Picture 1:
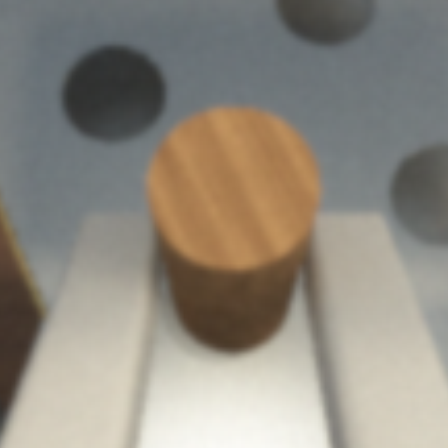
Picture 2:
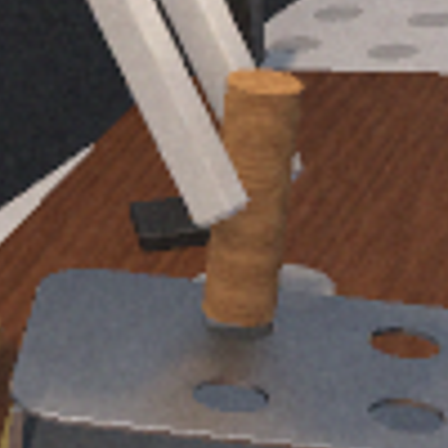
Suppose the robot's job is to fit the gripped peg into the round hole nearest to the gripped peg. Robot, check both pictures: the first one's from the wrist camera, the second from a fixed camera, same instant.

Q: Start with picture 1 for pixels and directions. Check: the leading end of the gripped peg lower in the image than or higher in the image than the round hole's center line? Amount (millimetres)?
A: 0.7 mm higher
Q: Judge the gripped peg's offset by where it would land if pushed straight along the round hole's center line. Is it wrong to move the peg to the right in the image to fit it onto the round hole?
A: Yes
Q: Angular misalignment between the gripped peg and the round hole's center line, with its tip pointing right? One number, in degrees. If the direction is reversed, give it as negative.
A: 0
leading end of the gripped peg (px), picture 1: [231, 297]
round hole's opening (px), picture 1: [219, 307]
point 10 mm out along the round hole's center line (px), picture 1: [218, 294]
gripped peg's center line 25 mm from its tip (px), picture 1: [232, 261]
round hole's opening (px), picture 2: [238, 324]
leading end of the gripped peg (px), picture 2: [238, 310]
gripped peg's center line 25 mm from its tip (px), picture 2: [249, 216]
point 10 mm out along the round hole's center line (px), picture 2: [242, 287]
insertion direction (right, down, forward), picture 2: [-0.12, 0.90, 0.41]
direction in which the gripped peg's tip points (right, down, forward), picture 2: [-0.12, 0.90, 0.41]
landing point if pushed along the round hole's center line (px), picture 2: [237, 327]
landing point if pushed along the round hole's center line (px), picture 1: [231, 303]
